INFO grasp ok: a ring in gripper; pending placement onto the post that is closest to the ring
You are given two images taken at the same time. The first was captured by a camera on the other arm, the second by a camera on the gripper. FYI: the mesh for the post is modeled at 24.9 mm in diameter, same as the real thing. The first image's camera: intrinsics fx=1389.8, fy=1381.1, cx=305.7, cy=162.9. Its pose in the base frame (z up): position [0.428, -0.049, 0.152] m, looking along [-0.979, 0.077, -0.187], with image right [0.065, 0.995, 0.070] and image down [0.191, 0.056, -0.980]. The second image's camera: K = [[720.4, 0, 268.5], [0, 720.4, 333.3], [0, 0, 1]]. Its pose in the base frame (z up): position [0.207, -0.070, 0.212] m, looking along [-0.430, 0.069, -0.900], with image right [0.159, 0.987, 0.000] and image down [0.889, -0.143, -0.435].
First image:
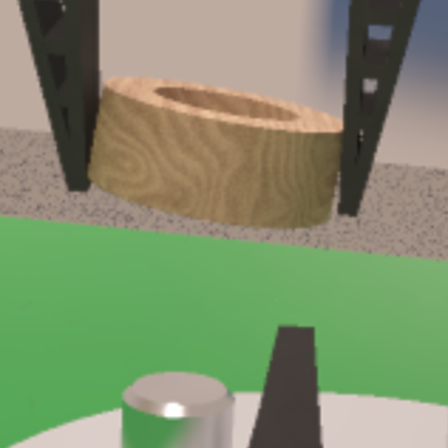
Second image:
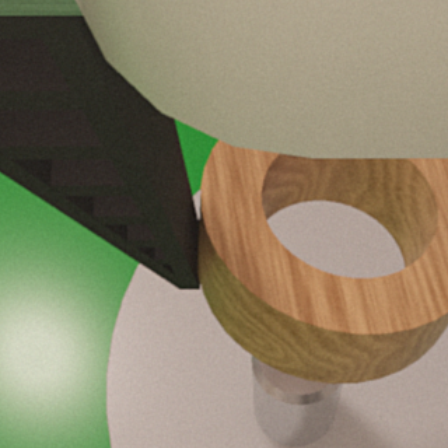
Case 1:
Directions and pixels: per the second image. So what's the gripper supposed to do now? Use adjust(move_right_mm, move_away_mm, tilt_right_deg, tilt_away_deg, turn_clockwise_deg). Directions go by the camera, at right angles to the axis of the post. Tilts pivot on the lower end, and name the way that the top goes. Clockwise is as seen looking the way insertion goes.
adjust(-4.0, -1.2, -7, -3, 0)
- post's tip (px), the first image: (179, 388)
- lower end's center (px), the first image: (209, 195)
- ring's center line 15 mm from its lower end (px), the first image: (222, 128)
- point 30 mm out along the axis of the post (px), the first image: (186, 258)
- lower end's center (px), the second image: (328, 264)
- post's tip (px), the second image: (299, 356)
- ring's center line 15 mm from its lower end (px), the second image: (344, 219)
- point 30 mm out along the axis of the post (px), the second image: (304, 301)
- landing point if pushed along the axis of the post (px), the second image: (315, 354)
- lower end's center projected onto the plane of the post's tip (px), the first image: (198, 389)

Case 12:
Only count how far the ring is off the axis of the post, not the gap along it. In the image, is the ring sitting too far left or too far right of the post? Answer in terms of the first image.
Right

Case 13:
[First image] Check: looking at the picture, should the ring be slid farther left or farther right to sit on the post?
Farther left
